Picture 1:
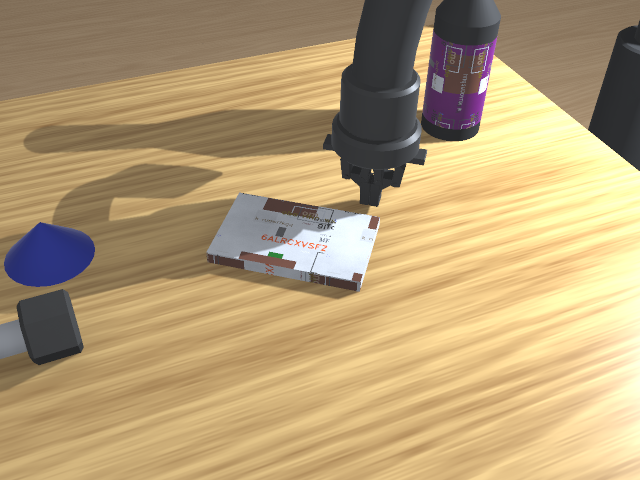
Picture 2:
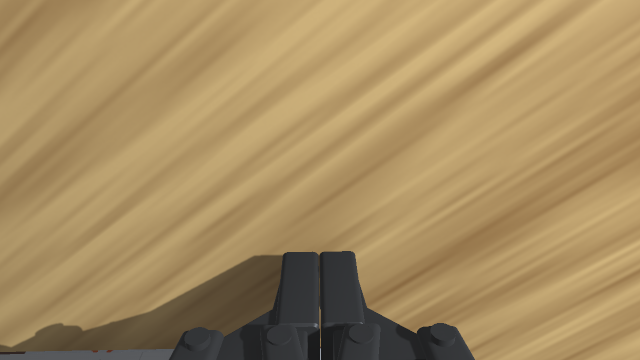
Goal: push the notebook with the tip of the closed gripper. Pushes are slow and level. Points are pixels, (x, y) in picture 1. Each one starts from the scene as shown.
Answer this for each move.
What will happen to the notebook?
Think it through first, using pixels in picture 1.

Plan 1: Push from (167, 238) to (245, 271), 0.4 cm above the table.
Center of mass: (295, 239)
Looking along the push, its line passes 5.6 cm right of the center of mass.
Pushing on the right turns it counterclockwise.
Answer: It slides, and turns counterclockwise by about 25° (seen from above).

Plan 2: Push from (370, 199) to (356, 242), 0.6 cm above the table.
Center of mass: (295, 239)
Looking along the push, its line passes 5.2 cm left of the center of mass.
Pushing on the left turns it clockwise.
Answer: It slides, and turns clockwise by about 20° (seen from above).

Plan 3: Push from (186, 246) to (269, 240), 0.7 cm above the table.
Center of mass: (295, 239)
Looking along the push, its line passes 0.1 cm right of the center of mass.
That leaves almost no lever to turn it.
Answer: It slides along with almost no turn.

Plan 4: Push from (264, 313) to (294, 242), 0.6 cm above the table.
Center of mass: (295, 239)
The line of the push goes through the center of mass.
That leaves almost no lever to turn it.
Answer: It slides along with almost no turn.

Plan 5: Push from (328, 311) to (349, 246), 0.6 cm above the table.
Center of mass: (295, 239)
Looking along the push, its line passes 4.8 cm right of the center of mass.
Pushing on the right turns it counterclockwise.
Answer: It slides, and turns counterclockwise by about 30° (seen from above).
